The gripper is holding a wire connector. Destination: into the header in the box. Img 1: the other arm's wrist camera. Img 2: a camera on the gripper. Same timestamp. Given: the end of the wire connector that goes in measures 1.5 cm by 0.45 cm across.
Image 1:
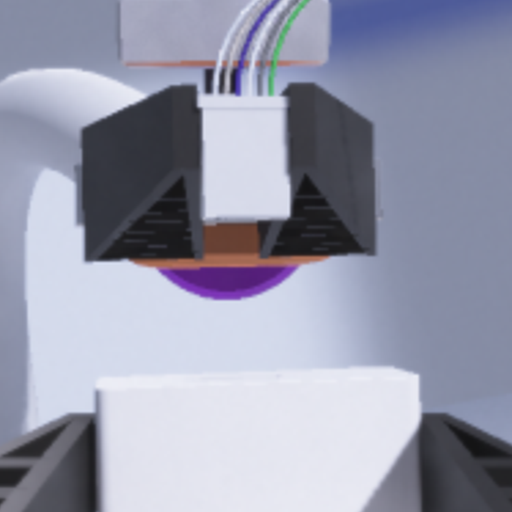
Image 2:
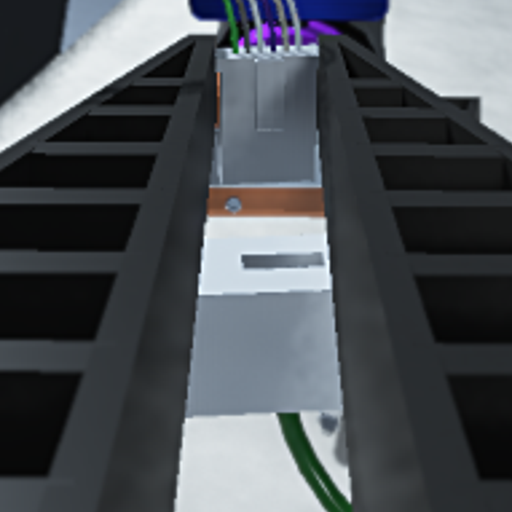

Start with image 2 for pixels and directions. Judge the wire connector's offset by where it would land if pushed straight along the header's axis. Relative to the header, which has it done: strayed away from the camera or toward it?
toward
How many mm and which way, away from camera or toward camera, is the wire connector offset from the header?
18.7 mm toward the camera.
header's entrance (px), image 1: [233, 378]
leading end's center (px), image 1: [245, 219]
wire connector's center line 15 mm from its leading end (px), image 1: [243, 133]
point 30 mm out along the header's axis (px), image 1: [228, 184]
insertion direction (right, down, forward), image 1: [0.03, 1.00, -0.02]
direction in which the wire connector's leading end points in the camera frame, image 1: [0.03, 1.00, -0.02]
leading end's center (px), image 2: [266, 177]
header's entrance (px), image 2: [283, 260]
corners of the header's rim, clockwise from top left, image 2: [241, 255], [322, 252], [326, 266], [242, 269]
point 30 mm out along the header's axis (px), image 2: [285, 107]
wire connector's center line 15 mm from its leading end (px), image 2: [267, 89]
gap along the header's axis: 25.9 mm
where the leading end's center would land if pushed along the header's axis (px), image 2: [265, 323]
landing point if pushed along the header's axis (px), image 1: [249, 367]
